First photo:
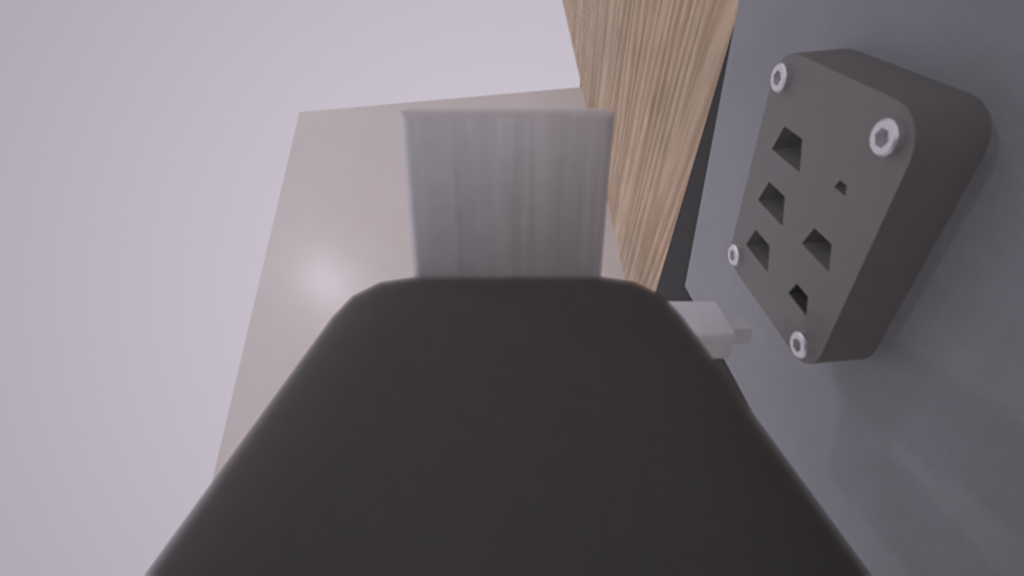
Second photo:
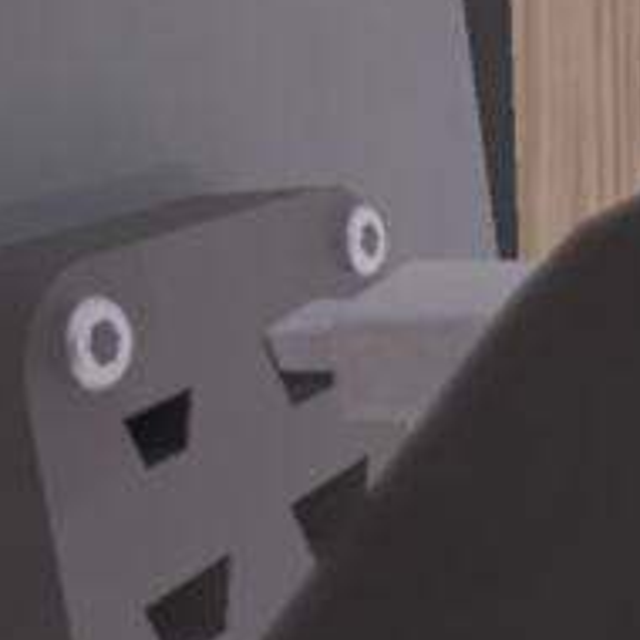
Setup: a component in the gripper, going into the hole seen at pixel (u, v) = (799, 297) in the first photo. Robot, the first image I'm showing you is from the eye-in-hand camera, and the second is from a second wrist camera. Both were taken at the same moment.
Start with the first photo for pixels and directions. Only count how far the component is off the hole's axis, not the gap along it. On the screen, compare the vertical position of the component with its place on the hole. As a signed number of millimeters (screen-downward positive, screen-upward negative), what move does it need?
-6 mm

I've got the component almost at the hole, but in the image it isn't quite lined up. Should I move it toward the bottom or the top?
top
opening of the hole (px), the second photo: [163, 430]
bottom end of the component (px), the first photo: [746, 329]

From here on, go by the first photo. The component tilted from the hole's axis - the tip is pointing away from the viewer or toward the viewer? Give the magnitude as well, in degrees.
1 degree away
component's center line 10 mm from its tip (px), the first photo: [705, 329]
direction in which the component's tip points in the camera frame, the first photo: [1.00, 0.00, 0.01]
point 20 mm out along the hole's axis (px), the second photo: [431, 412]
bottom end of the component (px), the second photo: [291, 337]

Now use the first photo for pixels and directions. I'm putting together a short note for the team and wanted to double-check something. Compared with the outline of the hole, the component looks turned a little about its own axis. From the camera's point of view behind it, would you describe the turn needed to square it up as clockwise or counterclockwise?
Clockwise

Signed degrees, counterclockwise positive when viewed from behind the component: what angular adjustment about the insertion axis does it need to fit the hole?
-5

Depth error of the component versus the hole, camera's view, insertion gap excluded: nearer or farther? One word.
farther
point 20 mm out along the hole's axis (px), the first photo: [714, 304]
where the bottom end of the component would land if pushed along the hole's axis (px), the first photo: [796, 324]
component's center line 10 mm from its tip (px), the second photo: [433, 336]

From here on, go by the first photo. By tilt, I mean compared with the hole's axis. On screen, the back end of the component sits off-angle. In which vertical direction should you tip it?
Down

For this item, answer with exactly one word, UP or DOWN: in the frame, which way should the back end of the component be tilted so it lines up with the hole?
DOWN
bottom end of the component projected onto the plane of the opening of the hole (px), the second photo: [127, 348]

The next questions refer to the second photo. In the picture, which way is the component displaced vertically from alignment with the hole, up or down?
Up

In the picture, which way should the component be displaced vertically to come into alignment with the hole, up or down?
Down
